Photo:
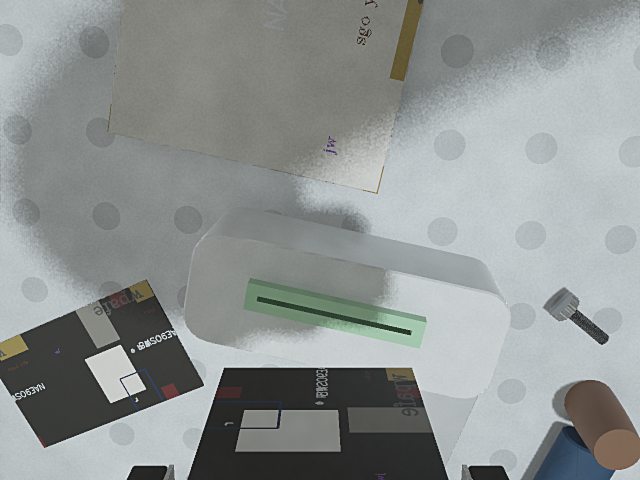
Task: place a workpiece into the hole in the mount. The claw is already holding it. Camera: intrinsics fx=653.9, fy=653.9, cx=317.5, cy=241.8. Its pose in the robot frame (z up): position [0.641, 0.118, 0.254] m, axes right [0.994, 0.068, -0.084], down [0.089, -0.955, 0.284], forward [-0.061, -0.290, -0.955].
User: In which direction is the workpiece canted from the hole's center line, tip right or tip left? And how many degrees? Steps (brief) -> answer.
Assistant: Tip at (318, 368)
50 mm back along its center line: (318, 468)
If it were straight, that would be at (298, 477)
The difference has a component of 17.8 px right
At about 4.67 px/mm, that's 17.8 / 4.67 = 3.8 mm
Its tail end leans asin(3.8 / 50) = 4° that way, so its tip points left
So: 4° left
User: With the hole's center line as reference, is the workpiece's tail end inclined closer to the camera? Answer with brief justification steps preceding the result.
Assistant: If it were straight, the workpiece would be seen about 28° from end-on
It's seen about 25° from end-on
Its tail end leans 28 - 25 = 3° closer to the camera, so its tip points farther from the camera
So: yes
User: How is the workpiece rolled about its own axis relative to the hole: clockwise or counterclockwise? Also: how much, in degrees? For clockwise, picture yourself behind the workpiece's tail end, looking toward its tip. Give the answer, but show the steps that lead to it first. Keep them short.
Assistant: Across its tip, its midline runs from (229, 368) to (406, 368)
Matched to the hole, that would run from (230, 351) to (404, 385)
So it's rolled about 12° counterclockwise
So: 12° counterclockwise
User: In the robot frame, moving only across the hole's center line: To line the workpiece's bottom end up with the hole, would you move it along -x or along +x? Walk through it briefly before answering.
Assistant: Move right ≈ 2.2 mm, along [1.00, -0.08, 0.00]
Move farther from the camera ≈ 0.3 mm, along [-0.08, -1.00, 0.00]
x: 2.2 × 1.0 + 0.3 × -0.08 = 2.2 mm
So: +x
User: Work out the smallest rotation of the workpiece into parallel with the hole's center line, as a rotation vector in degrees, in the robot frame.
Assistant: [3, -5, 0]
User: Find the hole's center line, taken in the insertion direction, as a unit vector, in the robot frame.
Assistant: [0.00, 0.00, -1.00]
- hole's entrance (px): (334, 315)
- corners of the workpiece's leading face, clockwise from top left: (228, 367), (407, 367), (406, 369), (229, 369)
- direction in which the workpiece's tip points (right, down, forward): [0.00, -0.24, 0.97]
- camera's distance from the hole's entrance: 22.8 cm
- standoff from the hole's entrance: 40.5 mm
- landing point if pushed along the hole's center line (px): (327, 313)
